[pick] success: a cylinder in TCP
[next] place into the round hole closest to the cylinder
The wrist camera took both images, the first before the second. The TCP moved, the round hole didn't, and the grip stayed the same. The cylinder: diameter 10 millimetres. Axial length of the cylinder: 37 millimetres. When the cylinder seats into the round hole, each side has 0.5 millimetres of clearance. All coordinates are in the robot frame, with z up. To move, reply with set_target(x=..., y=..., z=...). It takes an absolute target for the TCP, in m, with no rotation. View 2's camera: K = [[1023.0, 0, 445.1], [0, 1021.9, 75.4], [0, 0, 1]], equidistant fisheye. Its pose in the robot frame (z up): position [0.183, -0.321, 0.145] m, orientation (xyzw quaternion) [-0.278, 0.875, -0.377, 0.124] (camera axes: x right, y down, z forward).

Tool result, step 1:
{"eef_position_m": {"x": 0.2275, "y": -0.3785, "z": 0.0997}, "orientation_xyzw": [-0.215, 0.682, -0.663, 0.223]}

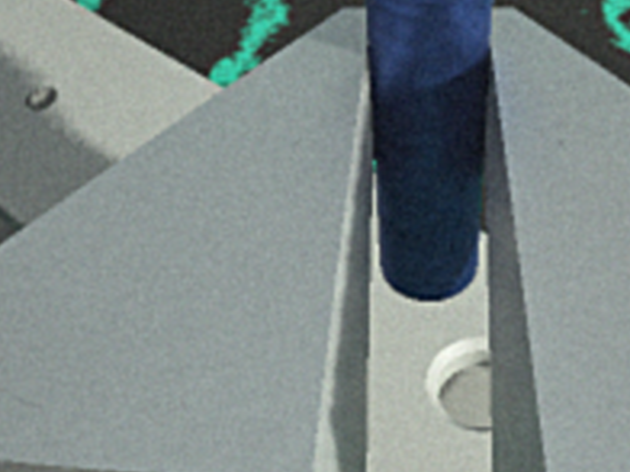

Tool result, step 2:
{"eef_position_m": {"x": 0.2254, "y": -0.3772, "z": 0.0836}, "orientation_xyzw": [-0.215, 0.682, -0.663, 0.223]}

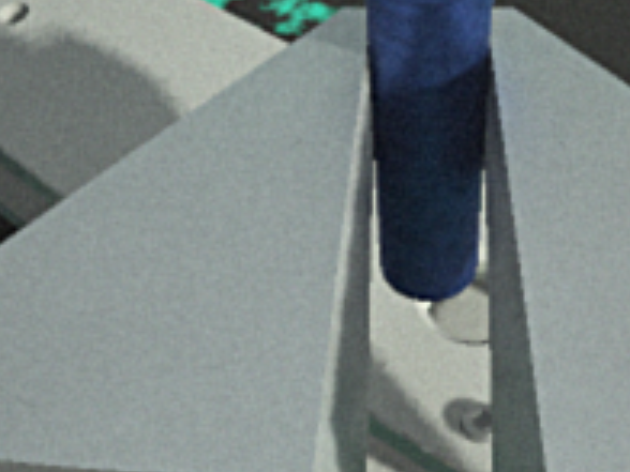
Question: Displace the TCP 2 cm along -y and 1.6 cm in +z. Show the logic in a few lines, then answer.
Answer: Now at {"x": 0.2254, "y": -0.3772, "z": 0.0836}
Move by {"x": 0.0000, "y": -0.0200, "z": 0.0160}
x: 0.2254 + 0.0000 = 0.2254
y: -0.3772 - 0.0200 = -0.3972
z: 0.0836 + 0.0160 = 0.0996
Answer: set_target(x=0.2254, y=-0.3972, z=0.0996)
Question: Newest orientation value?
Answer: [-0.215, 0.682, -0.663, 0.223]
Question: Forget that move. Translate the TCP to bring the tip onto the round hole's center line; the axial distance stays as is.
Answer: set_target(x=0.2228, y=-0.3819, z=0.0836)
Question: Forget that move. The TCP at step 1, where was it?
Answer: {"x": 0.2275, "y": -0.3785, "z": 0.0997}
